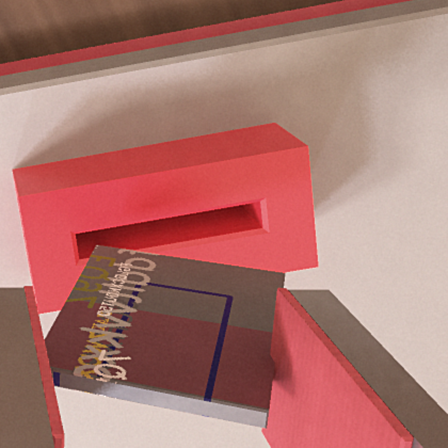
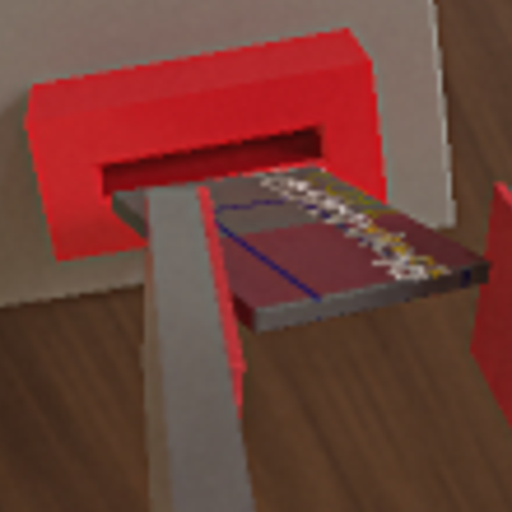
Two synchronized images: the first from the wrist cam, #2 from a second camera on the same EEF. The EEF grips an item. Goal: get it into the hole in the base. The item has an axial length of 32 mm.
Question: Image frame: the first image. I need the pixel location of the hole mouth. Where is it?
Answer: [169, 232]
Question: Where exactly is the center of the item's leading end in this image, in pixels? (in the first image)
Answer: [187, 265]
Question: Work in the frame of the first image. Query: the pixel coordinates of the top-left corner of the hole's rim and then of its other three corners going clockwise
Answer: [75, 235], [261, 202], [264, 229], [79, 261]
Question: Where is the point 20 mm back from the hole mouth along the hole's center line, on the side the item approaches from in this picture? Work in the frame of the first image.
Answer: [206, 289]
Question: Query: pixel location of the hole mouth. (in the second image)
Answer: [211, 164]
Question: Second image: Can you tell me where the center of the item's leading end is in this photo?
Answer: [216, 187]
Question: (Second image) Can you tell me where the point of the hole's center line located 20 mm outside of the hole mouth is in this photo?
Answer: [228, 239]
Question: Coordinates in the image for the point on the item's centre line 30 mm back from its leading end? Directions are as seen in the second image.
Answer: [368, 289]
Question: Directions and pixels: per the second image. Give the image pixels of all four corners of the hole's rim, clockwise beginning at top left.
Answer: [97, 168], [319, 128], [324, 160], [103, 199]
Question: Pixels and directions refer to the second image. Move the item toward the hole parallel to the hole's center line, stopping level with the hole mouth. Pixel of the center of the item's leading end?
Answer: [208, 155]
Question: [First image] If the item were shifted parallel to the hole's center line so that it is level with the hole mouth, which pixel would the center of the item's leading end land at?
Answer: [171, 240]
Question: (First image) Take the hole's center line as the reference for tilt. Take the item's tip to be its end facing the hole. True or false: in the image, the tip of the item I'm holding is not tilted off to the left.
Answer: True
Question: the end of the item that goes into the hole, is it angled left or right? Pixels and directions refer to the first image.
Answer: right
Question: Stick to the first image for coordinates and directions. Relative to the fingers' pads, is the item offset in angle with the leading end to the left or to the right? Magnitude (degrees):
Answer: Right, 21°
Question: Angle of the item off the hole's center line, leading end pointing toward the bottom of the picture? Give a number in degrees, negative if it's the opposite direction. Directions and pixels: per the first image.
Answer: -4
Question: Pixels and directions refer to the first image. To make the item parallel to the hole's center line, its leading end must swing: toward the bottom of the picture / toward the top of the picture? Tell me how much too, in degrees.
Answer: Down, 4°
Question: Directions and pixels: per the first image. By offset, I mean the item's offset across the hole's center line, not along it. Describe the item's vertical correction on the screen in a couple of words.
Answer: Move it up
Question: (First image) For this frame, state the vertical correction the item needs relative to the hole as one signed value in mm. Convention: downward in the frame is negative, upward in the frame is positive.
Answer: +1.1 mm
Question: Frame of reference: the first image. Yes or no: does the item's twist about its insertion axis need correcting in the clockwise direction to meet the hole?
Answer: No
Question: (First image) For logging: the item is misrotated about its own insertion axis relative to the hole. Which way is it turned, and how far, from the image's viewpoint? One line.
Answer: clockwise 11 degrees
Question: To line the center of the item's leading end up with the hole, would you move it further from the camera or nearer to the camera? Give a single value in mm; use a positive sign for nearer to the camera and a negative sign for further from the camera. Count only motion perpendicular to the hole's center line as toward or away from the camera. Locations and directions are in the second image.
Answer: -1.2
